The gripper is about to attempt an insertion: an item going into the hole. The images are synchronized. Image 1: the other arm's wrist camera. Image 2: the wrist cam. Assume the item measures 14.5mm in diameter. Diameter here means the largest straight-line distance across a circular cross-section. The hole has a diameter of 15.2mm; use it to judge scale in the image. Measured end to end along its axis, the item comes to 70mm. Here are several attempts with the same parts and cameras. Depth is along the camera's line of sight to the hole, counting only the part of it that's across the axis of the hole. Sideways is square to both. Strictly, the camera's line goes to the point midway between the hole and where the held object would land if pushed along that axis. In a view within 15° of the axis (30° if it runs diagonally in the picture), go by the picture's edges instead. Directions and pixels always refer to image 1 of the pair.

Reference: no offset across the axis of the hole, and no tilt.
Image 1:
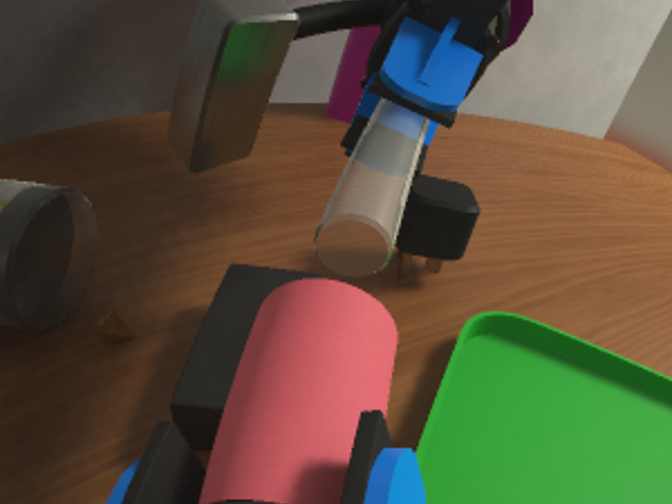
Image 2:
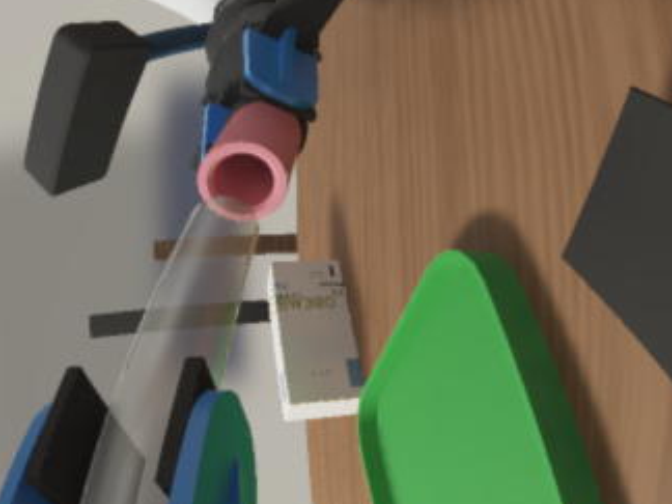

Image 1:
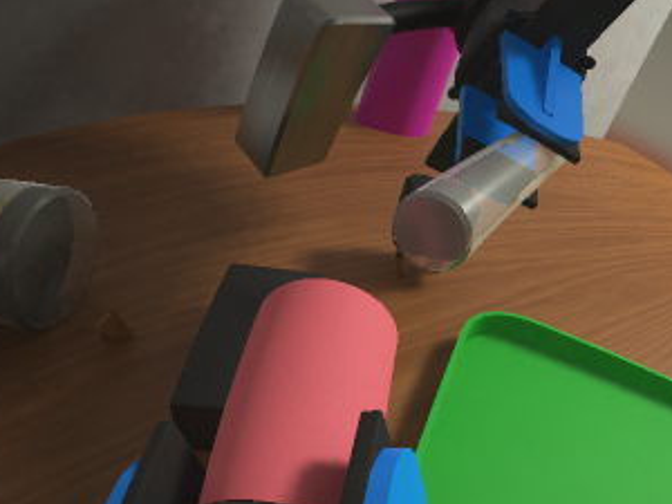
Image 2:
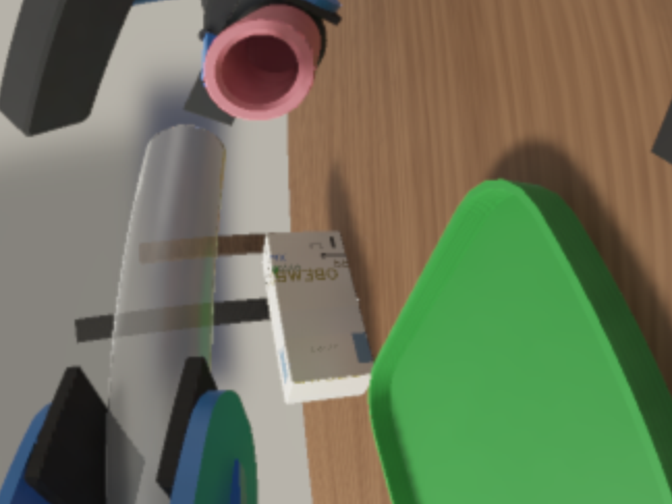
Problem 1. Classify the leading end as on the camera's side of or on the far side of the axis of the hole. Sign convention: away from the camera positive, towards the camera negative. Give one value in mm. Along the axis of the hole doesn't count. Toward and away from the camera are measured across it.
-10
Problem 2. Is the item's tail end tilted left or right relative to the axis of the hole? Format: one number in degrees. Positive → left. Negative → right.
-22.5
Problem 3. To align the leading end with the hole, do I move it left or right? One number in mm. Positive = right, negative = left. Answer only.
-12
